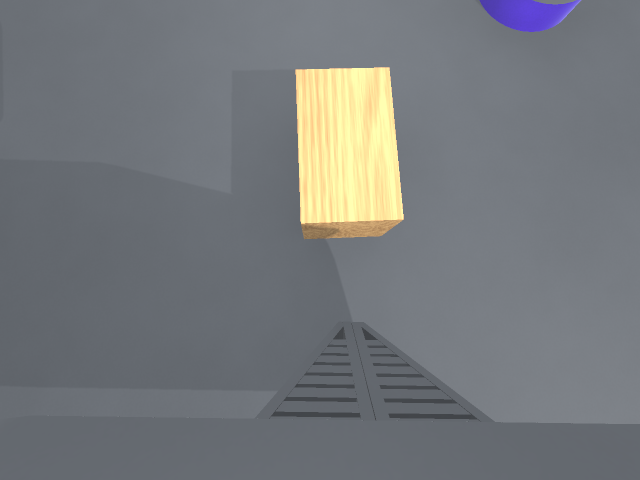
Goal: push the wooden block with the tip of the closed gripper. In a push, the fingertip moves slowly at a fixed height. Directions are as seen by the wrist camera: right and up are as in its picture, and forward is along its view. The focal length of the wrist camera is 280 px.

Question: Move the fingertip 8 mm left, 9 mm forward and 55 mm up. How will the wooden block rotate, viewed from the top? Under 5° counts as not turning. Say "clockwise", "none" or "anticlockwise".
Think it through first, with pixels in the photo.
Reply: The push goes from (350, 333) to (330, 200).
In the photo, it goes mostly up.
The center of mass is at (342, 161). Projected to the push's height, it's at (341, 167).
The push's line passes left of the center of mass.
Pushing up, left of the center of mass, turns it clockwise.
Answer: clockwise
